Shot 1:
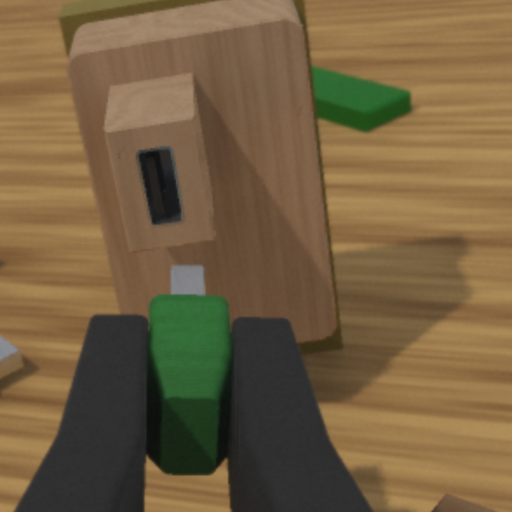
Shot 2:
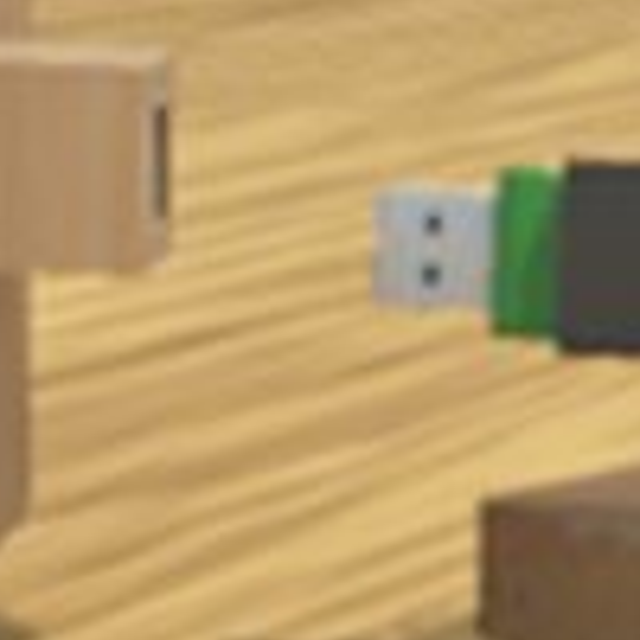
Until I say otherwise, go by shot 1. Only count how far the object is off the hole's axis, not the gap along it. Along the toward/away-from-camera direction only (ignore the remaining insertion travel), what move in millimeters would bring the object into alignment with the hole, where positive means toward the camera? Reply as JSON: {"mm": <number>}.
{"mm": 7.5}

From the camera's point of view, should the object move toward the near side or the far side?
Toward the near side.

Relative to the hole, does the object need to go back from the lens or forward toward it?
Forward toward the lens, 7.5 mm.

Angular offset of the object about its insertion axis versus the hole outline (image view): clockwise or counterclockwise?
clockwise

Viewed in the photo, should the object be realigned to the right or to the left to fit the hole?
Left

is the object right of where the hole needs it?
yes
